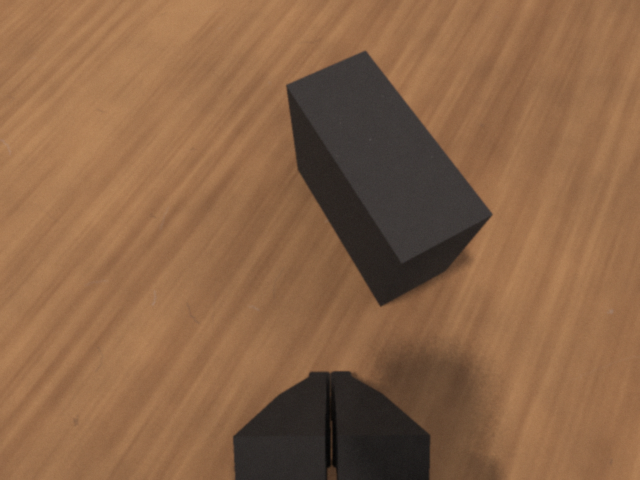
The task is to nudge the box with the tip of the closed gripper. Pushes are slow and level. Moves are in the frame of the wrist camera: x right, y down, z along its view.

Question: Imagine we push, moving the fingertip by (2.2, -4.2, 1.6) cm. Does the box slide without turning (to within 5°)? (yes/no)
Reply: no

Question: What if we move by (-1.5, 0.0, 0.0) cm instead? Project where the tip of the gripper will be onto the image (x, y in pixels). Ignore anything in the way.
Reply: (287, 391)

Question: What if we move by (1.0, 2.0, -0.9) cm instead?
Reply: (362, 465)

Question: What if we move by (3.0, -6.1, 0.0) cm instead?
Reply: (416, 213)

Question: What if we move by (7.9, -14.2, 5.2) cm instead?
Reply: (495, 49)
